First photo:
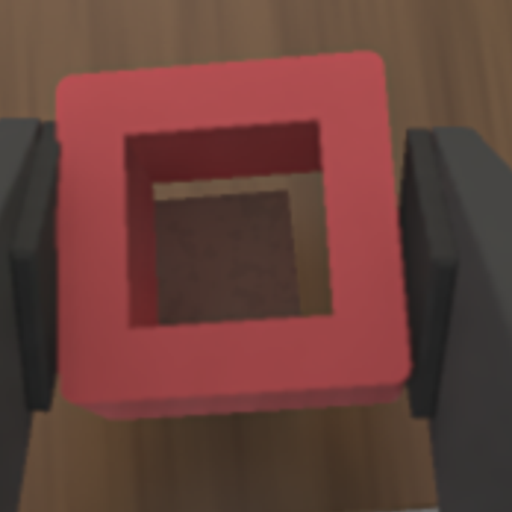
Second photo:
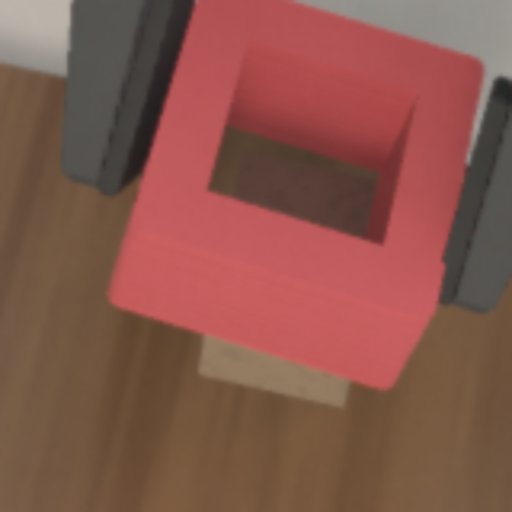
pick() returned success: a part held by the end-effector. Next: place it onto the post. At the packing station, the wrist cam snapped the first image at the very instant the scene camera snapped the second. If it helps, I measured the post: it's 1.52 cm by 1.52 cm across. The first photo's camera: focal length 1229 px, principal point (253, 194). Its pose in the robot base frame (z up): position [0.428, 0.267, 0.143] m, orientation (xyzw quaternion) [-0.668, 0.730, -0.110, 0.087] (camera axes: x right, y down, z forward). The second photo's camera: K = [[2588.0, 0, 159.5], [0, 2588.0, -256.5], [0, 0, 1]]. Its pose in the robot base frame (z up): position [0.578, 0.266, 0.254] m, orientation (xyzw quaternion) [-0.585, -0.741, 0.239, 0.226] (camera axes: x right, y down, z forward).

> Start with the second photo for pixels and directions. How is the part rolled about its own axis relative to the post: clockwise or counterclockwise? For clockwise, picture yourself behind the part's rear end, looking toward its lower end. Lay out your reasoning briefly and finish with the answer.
Across its lower end, its midline runs from (141, 176) to (420, 263)
Matched to the post, that would run from (140, 181) to (421, 258)
So it's rolled about 2° clockwise
=> Clockwise
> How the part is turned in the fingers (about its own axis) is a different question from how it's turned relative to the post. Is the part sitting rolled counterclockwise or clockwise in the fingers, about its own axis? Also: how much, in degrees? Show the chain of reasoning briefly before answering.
Across its lower end, its midline runs from (141, 176) to (420, 263)
Square in the fingers, that would run from (144, 167) to (418, 271)
So it's rolled about 4° counterclockwise
=> 4° counterclockwise
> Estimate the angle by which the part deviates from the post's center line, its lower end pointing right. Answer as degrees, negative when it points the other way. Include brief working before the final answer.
Lower end at (280, 219)
10 mm back along its center line: (301, 171)
If it were straight, that would be at (290, 169)
The difference has a component of 10.9 px right
At about 10.57 px/mm, that's 10.9 / 10.57 = 1.0 mm
Its rear end leans asin(1.0 / 10) = 6° that way, so its lower end points left
=> -6
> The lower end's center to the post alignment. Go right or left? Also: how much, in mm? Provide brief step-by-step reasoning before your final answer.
Lower end at (280, 219), post at (303, 233)
Gap along the axis ≈ 2.0 mm
Pushed straight on, it lands at (278, 229)
Its miss has a component of 24.5 px left
Scale that way ≈ 10.19 px/mm
Offset = 24.5 / 10.19 = 2.4 mm
=> 2.4 mm right
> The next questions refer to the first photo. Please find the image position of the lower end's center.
(243, 262)
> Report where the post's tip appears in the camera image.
(218, 270)
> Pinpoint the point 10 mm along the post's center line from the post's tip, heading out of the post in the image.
(217, 246)
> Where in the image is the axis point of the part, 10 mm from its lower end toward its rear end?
(232, 238)
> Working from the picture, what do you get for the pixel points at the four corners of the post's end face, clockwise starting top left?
(135, 202), (288, 189), (304, 340), (145, 354)
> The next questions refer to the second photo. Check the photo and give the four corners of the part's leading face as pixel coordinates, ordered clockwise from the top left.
(177, 57), (446, 140), (392, 394), (103, 303)
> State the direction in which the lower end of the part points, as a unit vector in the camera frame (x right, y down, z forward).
[-0.16, 0.60, 0.78]
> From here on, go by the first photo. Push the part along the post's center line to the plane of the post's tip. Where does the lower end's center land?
(242, 266)
